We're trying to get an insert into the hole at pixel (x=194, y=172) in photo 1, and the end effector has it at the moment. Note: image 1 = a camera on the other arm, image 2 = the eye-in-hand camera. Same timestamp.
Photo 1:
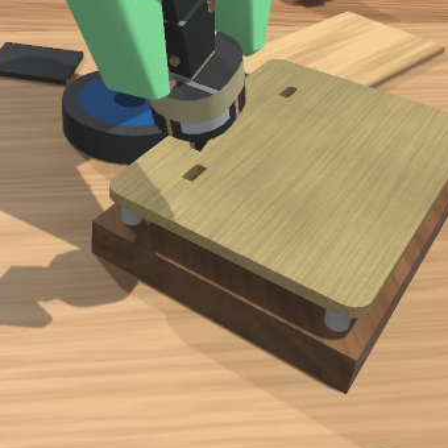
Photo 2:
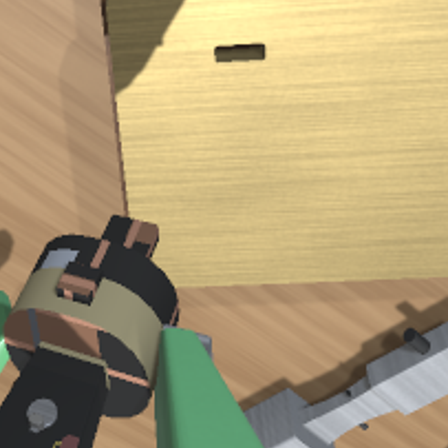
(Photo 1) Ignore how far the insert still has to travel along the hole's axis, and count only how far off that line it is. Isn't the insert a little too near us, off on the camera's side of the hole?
Yes
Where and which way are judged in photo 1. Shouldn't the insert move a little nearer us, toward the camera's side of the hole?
No
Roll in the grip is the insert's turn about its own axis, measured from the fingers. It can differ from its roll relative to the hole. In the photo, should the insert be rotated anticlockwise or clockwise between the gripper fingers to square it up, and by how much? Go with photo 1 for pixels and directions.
It should be rotated 9° clockwise between the fingers.
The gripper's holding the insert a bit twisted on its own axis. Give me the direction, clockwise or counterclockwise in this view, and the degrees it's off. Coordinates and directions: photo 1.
Counterclockwise, 9°
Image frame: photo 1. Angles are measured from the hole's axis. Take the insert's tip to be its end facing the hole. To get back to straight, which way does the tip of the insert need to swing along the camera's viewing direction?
Toward the camera
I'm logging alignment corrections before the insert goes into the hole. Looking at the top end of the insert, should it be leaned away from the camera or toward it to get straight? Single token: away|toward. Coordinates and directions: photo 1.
away
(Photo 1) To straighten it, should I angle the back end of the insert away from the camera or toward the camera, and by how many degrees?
Away from the camera, 19 degrees
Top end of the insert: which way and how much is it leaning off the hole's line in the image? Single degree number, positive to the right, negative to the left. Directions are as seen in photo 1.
-9°
